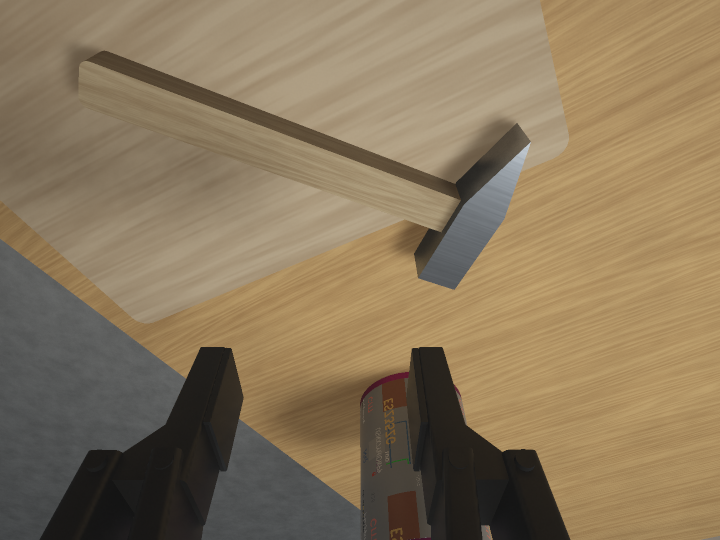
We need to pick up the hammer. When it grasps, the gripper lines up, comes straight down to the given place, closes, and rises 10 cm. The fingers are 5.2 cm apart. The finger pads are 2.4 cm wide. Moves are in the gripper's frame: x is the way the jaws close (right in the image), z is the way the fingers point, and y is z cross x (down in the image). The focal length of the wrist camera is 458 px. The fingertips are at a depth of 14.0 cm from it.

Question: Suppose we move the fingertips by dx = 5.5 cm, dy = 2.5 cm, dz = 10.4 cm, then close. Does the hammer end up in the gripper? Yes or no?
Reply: Yes

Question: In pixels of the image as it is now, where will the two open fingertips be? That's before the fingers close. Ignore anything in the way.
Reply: (393, 244) and (493, 245)

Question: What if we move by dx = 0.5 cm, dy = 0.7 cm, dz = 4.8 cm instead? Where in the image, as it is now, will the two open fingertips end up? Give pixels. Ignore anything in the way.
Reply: (278, 287) and (409, 287)

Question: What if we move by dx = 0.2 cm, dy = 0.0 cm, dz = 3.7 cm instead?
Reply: (265, 293) and (406, 293)

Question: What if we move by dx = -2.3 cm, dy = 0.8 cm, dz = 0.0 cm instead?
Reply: (170, 389) and (335, 389)

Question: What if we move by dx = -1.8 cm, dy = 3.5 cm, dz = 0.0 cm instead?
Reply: (201, 437) and (349, 437)

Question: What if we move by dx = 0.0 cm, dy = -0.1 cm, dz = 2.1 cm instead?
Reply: (250, 323) and (403, 323)

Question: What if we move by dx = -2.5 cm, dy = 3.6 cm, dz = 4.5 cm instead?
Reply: (215, 344) and (336, 344)

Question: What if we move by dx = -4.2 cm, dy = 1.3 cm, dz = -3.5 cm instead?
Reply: (58, 512) and (257, 512)

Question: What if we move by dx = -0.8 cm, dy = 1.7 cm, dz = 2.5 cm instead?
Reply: (236, 348) and (377, 348)
